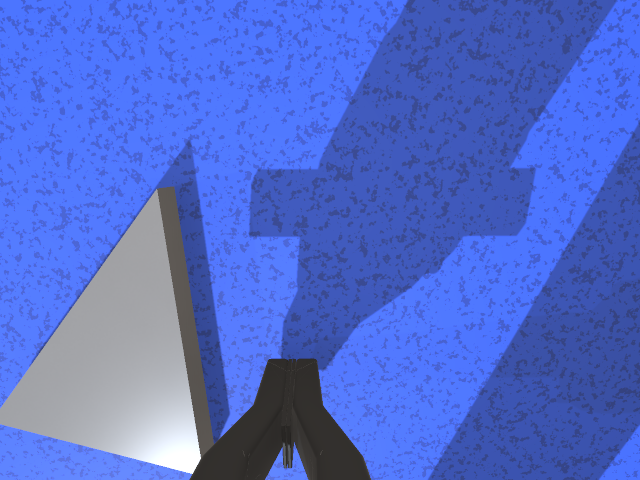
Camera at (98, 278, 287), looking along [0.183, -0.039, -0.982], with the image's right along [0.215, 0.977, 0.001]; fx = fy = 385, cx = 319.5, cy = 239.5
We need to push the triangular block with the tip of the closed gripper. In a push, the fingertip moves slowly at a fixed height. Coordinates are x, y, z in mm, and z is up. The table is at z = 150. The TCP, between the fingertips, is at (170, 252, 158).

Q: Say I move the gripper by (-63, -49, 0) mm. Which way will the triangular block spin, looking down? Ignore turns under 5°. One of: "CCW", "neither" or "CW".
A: CCW

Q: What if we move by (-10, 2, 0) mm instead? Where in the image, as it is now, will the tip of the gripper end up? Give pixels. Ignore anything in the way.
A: (290, 352)
